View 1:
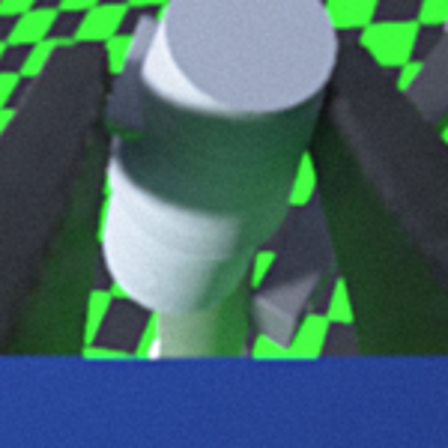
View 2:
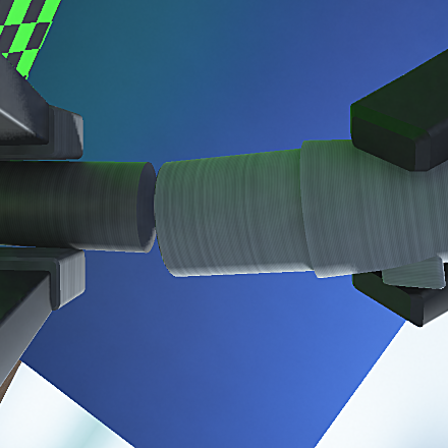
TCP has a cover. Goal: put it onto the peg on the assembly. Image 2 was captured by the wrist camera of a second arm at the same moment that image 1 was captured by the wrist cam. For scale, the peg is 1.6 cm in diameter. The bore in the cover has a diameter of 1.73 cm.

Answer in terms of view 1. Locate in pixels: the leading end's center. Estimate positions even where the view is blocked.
(176, 242)
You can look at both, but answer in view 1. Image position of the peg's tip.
(207, 231)
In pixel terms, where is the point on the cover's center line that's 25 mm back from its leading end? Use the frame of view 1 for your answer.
(202, 168)
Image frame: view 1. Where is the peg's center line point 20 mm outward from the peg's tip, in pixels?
(210, 173)
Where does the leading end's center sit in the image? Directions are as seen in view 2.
(171, 218)
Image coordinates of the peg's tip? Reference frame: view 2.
(148, 207)
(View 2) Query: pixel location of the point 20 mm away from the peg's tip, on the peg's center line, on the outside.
(264, 210)
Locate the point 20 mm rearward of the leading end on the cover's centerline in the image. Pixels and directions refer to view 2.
(284, 210)
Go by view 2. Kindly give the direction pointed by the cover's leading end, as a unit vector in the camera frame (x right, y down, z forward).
[-0.90, 0.11, 0.42]
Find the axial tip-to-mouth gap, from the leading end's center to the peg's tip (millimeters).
3.1 mm
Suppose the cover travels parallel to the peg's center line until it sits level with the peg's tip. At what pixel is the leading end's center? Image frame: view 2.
(154, 218)
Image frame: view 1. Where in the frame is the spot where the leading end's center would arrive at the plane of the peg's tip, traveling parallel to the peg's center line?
(176, 250)
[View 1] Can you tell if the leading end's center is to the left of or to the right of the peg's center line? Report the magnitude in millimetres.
Left, 4.3 mm
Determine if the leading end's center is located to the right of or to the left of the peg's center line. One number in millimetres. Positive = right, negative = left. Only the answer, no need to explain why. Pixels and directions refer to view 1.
-4.3
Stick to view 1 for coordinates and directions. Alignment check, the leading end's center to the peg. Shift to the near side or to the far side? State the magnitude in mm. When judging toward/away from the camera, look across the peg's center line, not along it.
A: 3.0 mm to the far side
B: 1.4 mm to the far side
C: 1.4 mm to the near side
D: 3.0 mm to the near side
A
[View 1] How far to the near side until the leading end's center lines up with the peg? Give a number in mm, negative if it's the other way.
-3.0
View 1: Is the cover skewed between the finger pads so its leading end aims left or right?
Left
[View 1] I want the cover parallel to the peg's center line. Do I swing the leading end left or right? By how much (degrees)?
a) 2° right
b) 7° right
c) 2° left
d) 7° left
b
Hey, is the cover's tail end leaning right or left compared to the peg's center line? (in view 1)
Right
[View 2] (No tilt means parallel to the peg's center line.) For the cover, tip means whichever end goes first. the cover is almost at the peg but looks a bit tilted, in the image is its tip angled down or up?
its tip is angled down.
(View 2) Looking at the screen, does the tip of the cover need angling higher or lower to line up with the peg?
Higher
